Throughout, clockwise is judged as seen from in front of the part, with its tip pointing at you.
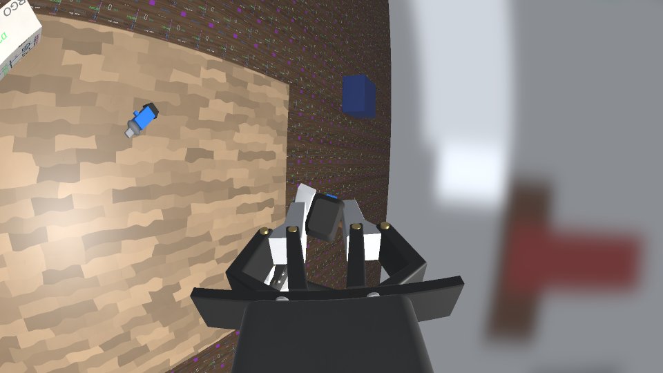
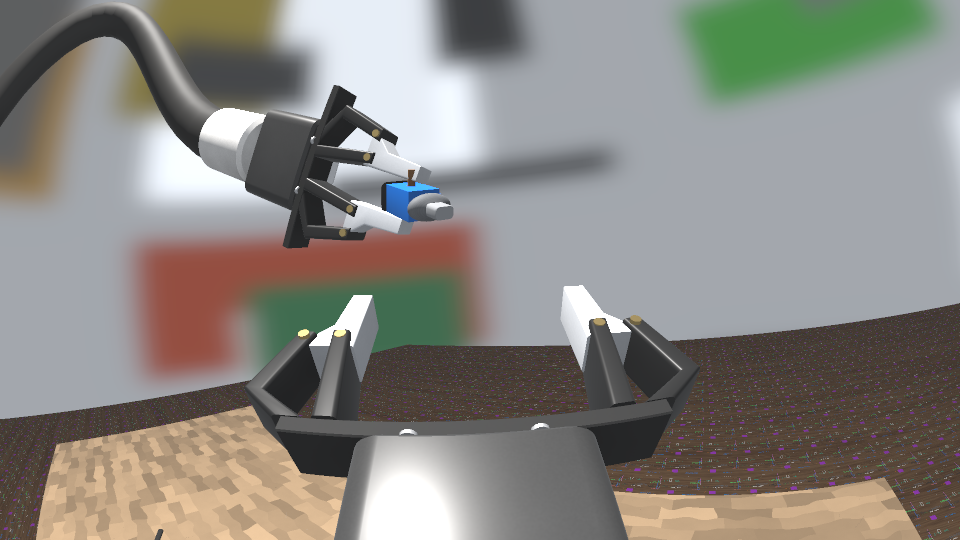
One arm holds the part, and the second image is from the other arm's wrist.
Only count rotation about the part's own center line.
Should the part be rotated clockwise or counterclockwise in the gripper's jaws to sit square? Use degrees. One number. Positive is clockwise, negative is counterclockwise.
21

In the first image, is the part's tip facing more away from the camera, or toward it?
away

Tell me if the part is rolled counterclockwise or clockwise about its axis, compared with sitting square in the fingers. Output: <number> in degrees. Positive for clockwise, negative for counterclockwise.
-21

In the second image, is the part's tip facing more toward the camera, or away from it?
toward
